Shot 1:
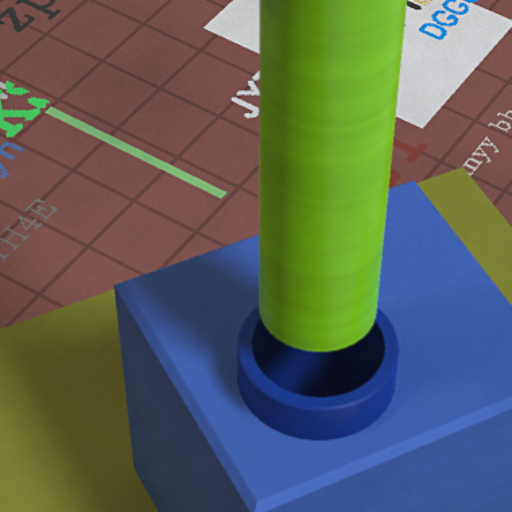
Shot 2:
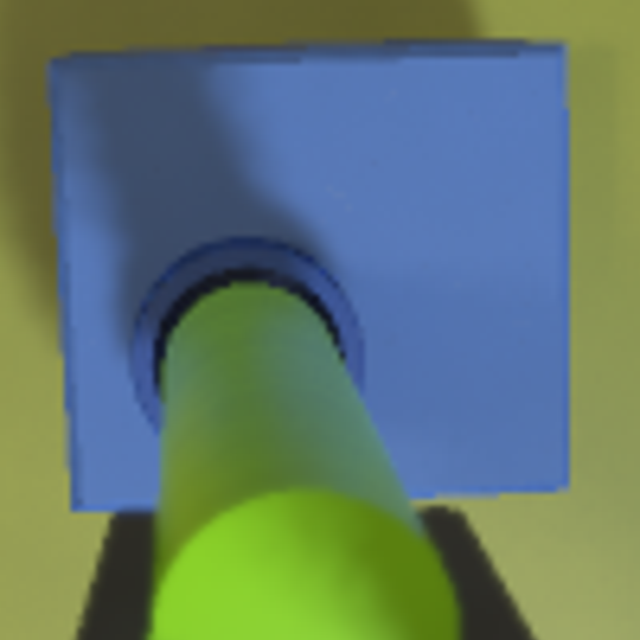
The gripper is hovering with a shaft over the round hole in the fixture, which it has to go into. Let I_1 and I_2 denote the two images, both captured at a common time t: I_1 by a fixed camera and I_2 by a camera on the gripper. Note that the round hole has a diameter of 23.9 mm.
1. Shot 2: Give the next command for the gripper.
It's lined up and straight, so push it straight in.
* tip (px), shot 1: [317, 306]
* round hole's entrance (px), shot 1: [318, 344]
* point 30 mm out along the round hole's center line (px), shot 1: [325, 225]
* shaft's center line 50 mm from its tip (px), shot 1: [329, 77]
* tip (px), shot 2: [250, 370]
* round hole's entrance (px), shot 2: [248, 362]
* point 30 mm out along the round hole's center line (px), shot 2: [259, 415]
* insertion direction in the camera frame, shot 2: [-0.01, -0.17, 0.99]
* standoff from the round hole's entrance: 9 mm
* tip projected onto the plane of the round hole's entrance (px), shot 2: [247, 355]
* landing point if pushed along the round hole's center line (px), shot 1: [315, 341]
